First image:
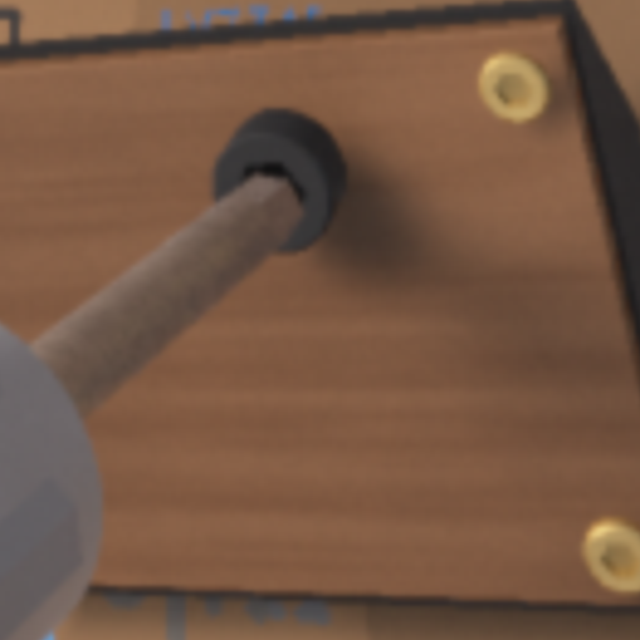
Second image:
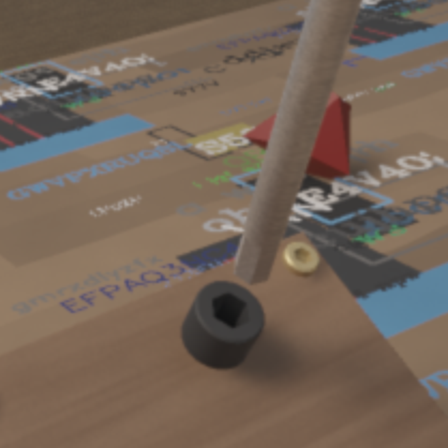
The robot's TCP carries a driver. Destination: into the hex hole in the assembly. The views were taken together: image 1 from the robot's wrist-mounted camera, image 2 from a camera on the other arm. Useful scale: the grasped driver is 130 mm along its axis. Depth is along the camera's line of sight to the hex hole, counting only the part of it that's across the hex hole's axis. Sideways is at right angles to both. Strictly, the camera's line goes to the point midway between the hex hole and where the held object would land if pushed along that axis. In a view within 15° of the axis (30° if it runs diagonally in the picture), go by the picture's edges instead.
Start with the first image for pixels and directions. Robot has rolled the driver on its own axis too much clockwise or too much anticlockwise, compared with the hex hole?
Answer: clockwise
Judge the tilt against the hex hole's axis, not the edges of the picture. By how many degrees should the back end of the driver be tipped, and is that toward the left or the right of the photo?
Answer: 7°, toward the right.
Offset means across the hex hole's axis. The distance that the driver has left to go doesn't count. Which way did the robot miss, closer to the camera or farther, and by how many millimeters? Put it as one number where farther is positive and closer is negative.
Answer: -3 mm
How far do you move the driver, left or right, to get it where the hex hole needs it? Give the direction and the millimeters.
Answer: 1 mm left
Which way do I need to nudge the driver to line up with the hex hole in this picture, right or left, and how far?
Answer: Left, 1 mm
